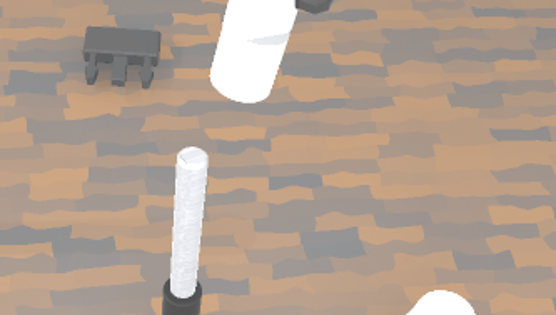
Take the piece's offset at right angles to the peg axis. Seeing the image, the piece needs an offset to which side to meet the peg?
The left
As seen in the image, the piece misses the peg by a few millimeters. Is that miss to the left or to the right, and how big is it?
To the right, 11 mm
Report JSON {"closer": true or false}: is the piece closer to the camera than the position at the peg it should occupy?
{"closer": true}
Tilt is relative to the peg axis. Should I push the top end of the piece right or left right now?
Left
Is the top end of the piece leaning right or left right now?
Right
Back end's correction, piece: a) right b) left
b
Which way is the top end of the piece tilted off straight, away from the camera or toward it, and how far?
Away from the camera, 5.4 degrees
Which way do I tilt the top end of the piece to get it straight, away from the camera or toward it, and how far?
Toward the camera, 5.4 degrees
